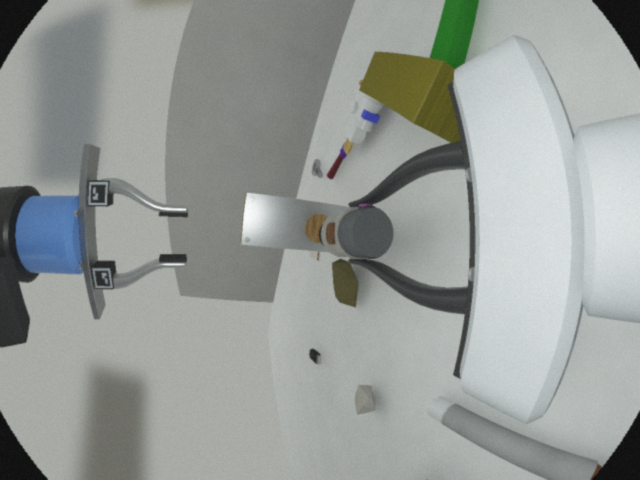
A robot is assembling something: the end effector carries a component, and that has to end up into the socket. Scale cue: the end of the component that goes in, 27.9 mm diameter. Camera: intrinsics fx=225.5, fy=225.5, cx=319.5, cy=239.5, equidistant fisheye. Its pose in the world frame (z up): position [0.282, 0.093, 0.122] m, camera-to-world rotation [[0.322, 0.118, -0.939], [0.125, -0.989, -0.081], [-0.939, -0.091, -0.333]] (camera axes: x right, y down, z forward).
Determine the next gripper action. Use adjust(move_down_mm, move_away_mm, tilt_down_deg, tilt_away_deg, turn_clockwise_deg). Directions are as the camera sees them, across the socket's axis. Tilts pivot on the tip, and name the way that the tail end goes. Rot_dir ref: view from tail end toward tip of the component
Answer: adjust(-3.0, -9.8, 7, 1, 0)
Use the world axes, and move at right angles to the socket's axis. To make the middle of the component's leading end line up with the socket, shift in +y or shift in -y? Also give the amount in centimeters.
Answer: 0.41 cm +y
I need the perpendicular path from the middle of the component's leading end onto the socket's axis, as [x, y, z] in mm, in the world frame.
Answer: [0.0, 4.1, 9.4]
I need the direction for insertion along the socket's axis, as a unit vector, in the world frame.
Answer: [-1.00, 0.00, 0.00]
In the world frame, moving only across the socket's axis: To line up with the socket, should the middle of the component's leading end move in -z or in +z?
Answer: +z
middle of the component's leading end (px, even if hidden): (331, 234)
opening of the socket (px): (319, 228)
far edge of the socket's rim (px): (332, 231)
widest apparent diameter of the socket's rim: 29 px
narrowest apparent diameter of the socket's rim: 28 px
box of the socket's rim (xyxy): [304, 213, 332, 243]
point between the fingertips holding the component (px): (354, 232)
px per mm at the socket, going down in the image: 1.0
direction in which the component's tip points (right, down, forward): [-0.34, 0.00, 0.94]
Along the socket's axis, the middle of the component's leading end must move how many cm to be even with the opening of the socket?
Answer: Unclear from this far: about 0.00 to 2.30 cm. A closer look would settle it.
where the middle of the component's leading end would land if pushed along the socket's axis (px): (327, 233)
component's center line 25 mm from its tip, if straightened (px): (342, 237)
